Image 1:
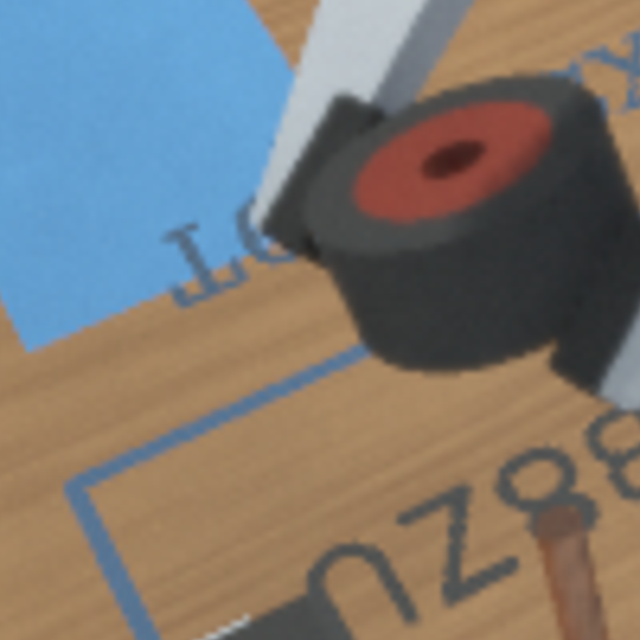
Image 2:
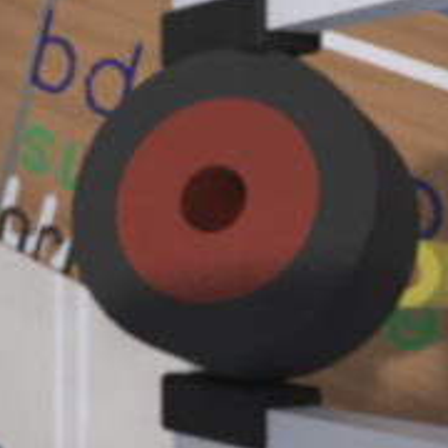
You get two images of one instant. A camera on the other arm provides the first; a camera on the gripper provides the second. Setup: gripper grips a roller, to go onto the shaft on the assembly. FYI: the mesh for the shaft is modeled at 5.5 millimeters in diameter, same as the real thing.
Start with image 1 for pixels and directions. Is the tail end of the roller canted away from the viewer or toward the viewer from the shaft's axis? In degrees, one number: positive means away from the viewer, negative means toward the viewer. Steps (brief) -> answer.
Leading end at (505, 282)
10 mm back along its center line: (472, 203)
If it were straight, that would be at (488, 206)
The difference has a component of 8.3 px away from the viewer
At about 5.92 px/mm, that's 8.3 / 5.92 = 1.4 mm
Its tail end leans asin(1.4 / 10) = 8° that way, so its leading end points toward the viewer
Final answer: 8
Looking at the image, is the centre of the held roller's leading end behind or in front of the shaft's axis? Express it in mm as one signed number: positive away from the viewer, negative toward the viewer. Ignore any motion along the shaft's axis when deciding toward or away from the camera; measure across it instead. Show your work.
Image 1: leading end at (505, 282), shaft at (558, 523)
Image 2: leading end at (269, 237), shaft at (337, 267)
Let g be the gap along the axis, d the offset away from image 1's camera, and s the offset to the right in image 1
s ≈ 0.3 mm
In image 1 it looks 25.5 mm out along the axis: 0.71 g + 0.71 d = 25.5
In image 2 it looks 7.1 mm out along the axis: 0.29 g - 0.58 d - 0.76 s = 7.1
Solving: g = 32.4 mm, d = 3.5 mm
Final answer: 3.5
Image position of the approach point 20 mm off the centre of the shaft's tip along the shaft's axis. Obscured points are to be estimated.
(528, 393)
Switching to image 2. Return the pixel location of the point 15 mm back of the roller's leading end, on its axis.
(214, 200)
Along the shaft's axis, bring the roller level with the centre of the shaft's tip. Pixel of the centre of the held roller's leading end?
(359, 247)
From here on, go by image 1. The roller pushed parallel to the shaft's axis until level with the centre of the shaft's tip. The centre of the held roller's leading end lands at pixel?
(556, 500)
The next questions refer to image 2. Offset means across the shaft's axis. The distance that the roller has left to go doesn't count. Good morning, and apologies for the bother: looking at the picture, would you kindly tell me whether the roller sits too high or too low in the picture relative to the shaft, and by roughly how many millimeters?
Too high, by 2.8 mm
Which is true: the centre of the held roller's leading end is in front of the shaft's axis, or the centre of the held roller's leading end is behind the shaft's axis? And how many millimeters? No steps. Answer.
in front, 2.4 mm
